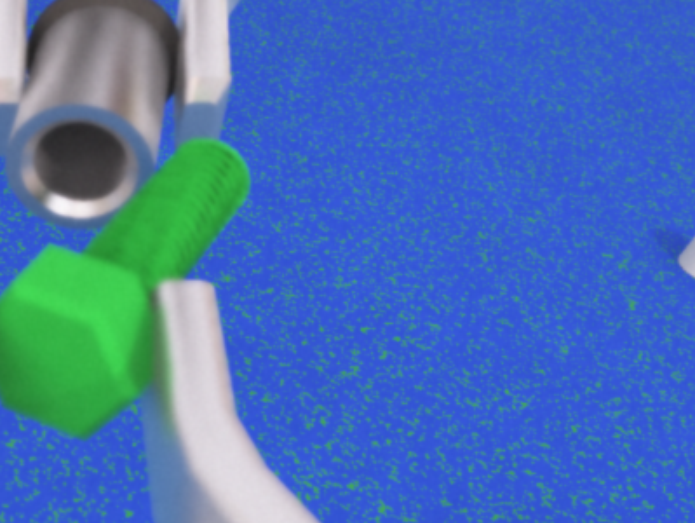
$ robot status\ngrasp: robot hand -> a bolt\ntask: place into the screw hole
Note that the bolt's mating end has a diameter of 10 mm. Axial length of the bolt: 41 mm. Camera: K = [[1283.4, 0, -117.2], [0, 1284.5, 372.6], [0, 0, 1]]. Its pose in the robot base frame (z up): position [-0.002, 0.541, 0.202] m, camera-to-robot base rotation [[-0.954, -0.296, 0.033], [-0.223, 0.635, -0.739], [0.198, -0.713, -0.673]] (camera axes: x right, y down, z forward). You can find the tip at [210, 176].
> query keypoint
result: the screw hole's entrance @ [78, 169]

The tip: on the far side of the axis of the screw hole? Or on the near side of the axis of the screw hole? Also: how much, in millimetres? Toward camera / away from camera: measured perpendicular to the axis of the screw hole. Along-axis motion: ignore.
near side, 3.5 mm
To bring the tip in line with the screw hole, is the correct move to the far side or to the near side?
far side
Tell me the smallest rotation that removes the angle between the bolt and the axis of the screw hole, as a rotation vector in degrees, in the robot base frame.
[0, 1, 20]
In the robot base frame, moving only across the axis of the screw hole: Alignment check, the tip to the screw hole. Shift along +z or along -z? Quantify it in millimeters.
-z, 6.4 mm
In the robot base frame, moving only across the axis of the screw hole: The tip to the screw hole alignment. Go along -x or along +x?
+x
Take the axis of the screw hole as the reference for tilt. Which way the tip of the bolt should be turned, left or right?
It should be turned to the left.
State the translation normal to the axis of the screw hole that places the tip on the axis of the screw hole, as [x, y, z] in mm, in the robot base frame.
[14.1, -0.4, -6.4]
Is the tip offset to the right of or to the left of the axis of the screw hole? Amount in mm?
right, 15.1 mm
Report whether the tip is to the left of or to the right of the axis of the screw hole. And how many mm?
right, 15.1 mm
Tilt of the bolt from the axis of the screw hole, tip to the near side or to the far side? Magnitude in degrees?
far side, 4°
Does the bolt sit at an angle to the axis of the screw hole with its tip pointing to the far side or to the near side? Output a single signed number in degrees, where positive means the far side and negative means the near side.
4
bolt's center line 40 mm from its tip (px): [49, 364]
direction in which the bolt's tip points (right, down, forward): [0.54, -0.54, 0.64]
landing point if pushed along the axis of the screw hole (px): [211, 160]
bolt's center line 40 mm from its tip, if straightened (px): [186, 422]
